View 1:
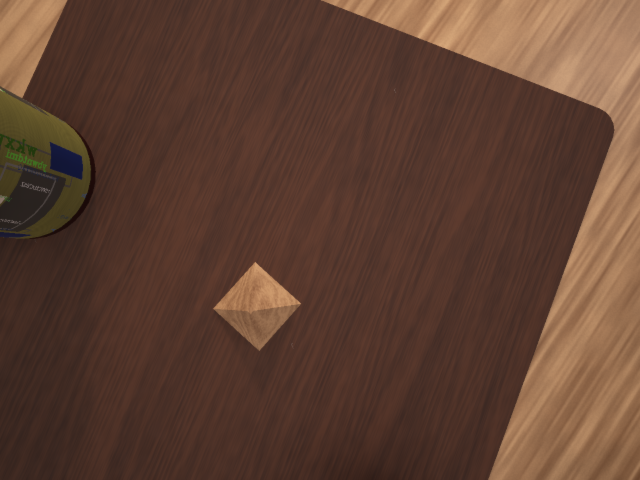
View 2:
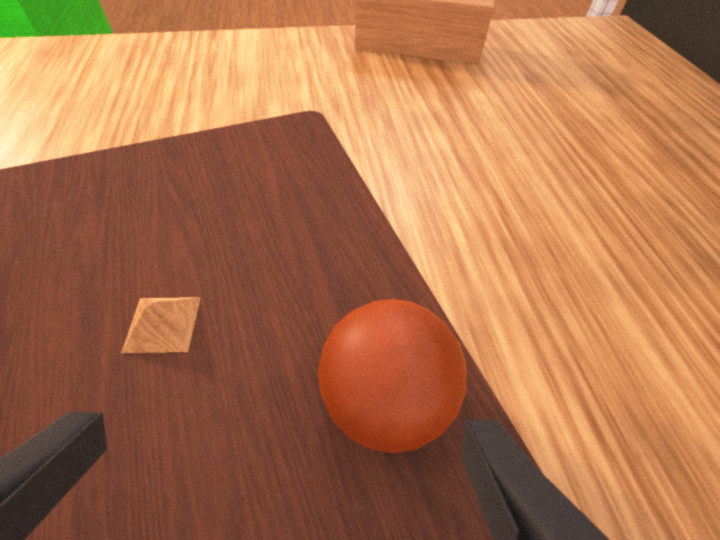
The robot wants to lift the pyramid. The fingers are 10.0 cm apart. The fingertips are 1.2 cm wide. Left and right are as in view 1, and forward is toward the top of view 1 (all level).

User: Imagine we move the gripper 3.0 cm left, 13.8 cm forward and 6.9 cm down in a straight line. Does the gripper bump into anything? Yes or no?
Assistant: No
